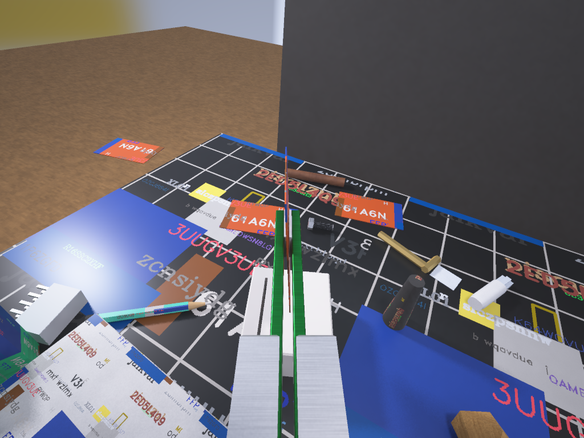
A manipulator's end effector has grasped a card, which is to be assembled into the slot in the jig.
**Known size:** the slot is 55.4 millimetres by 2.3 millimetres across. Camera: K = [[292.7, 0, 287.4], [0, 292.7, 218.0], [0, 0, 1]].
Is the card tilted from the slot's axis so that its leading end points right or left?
Right

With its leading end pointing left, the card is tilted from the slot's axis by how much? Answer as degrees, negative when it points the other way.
-6

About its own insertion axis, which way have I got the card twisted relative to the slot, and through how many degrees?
Counterclockwise, through 3 degrees.

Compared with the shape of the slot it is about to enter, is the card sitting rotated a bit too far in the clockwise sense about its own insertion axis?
No

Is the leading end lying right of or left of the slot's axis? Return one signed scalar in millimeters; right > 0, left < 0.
18.3
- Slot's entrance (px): (262, 306)
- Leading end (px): (289, 278)
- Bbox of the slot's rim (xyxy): [256, 277, 267, 341]
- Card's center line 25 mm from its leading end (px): (288, 253)
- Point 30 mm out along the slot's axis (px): (263, 282)
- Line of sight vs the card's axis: 38 degrees
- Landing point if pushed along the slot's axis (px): (286, 306)
